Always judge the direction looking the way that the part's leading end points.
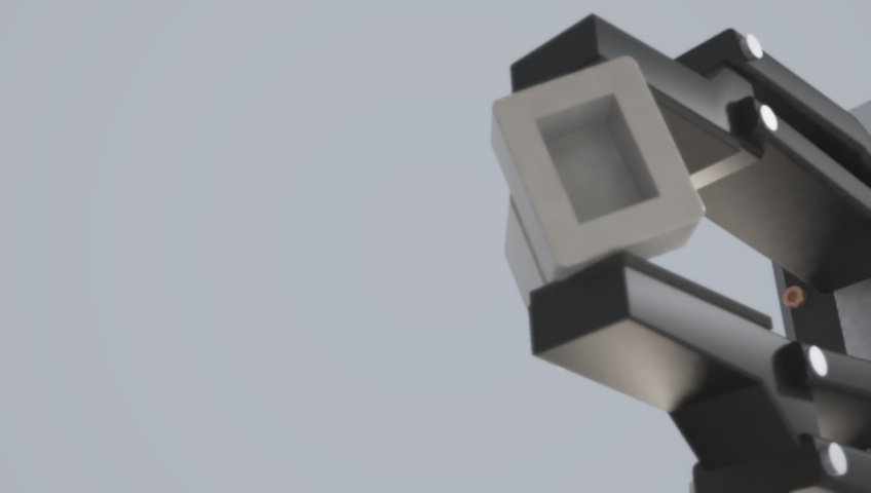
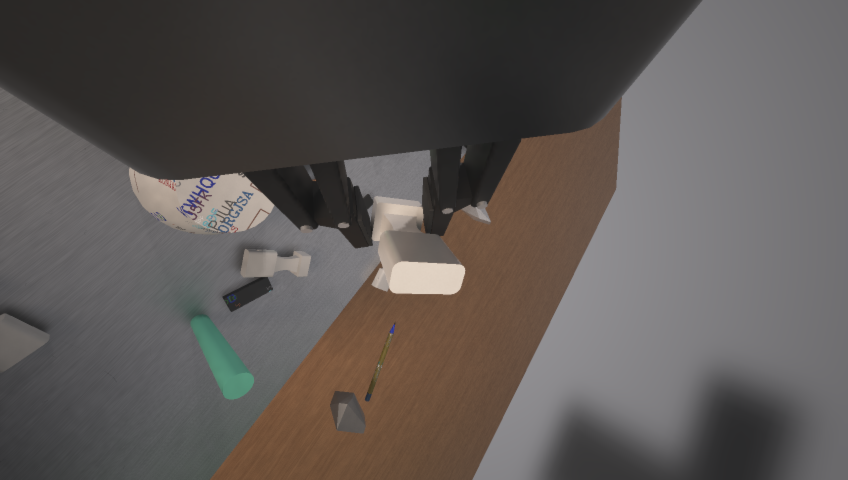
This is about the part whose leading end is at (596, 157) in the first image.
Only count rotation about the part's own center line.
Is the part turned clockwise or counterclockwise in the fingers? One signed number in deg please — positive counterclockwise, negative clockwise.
-18

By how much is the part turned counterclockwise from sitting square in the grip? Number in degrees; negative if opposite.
-18

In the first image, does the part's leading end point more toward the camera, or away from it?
Toward
